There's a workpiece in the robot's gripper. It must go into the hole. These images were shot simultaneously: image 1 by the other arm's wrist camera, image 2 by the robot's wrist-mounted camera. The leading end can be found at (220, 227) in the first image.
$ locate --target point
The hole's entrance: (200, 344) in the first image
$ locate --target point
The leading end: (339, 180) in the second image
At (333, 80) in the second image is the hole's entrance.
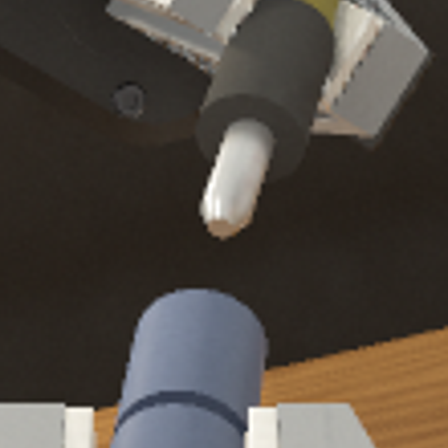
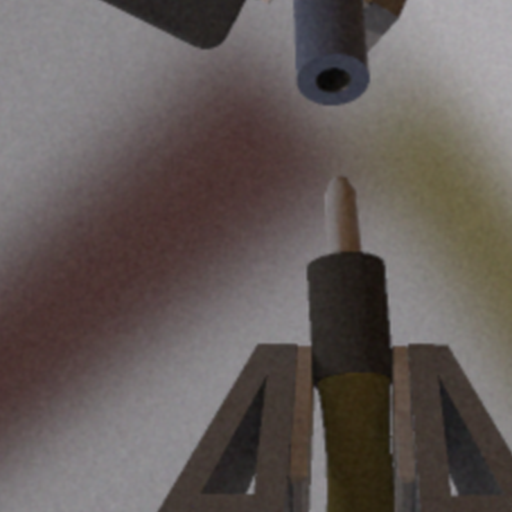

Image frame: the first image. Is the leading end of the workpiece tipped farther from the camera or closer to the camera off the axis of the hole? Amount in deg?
Farther, 11°

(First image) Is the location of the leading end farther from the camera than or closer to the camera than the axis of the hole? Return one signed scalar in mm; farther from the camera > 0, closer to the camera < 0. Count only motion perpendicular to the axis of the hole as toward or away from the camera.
0.0

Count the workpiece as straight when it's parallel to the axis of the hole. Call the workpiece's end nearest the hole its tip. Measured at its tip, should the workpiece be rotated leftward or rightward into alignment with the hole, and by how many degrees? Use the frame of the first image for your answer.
Rightward, 6°

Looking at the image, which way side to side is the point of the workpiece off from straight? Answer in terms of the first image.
Left
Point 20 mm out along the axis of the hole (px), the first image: (225, 203)
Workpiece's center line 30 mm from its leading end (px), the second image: (356, 424)
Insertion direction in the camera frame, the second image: [-0.05, -0.83, 0.55]
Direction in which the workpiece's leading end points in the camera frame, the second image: [-0.06, -0.93, 0.36]
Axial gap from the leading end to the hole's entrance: 16.3 mm
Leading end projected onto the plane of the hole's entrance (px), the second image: (333, 80)
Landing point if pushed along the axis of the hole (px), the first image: (199, 345)

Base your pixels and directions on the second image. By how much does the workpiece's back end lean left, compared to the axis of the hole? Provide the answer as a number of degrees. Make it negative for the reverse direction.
0
